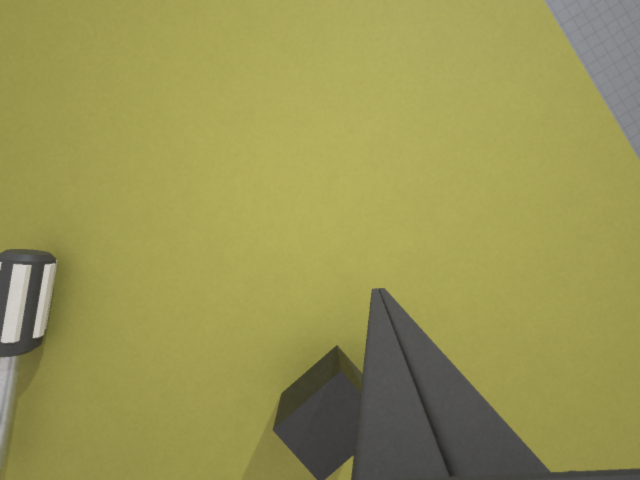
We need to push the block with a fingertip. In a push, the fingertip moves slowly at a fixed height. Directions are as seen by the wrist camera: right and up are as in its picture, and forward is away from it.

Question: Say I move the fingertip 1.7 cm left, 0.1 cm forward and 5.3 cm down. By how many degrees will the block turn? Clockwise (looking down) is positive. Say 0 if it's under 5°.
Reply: 0

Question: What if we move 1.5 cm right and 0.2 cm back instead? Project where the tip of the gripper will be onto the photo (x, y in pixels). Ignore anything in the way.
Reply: [406, 294]

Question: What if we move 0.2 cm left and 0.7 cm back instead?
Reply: [375, 296]

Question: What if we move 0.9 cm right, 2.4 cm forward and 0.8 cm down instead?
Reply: [384, 299]

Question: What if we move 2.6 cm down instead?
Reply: [377, 341]

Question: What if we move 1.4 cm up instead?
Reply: [377, 266]

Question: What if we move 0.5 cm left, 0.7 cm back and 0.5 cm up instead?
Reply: [370, 285]

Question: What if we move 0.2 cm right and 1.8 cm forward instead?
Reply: [375, 287]
